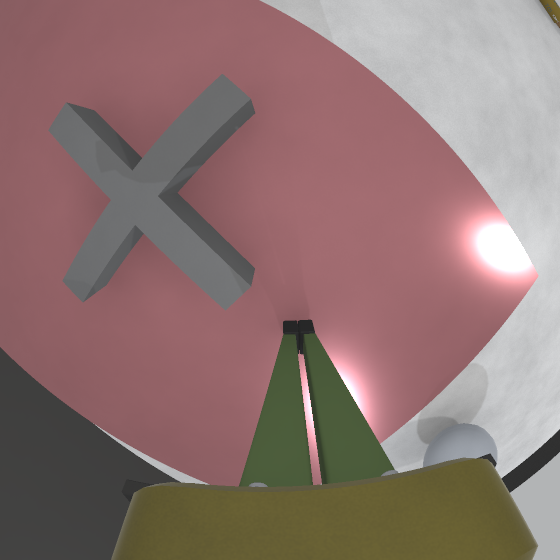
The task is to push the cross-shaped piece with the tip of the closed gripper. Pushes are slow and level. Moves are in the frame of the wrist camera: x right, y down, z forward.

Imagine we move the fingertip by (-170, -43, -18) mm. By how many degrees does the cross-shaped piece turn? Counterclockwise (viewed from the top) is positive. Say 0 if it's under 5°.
-19
